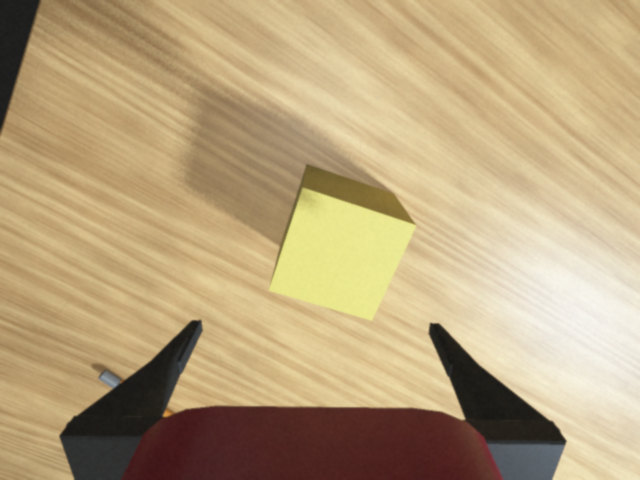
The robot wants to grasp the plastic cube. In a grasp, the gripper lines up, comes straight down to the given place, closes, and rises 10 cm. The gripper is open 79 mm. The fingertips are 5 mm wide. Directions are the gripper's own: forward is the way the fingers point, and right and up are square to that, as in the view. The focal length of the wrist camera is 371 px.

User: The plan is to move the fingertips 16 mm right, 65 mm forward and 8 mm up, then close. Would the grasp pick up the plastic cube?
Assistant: Yes.

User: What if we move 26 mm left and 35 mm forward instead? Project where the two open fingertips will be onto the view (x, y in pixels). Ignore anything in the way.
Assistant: (164, 276) and (346, 279)

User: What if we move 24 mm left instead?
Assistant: (134, 323) and (361, 326)

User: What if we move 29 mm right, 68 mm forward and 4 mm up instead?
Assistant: (296, 239) and (450, 242)

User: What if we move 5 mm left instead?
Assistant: (189, 324) and (415, 327)

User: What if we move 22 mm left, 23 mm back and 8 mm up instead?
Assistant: (97, 348) and (376, 351)

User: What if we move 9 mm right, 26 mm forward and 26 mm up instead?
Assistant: (237, 229) and (441, 232)

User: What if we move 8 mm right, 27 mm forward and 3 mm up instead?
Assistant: (240, 279) and (432, 282)
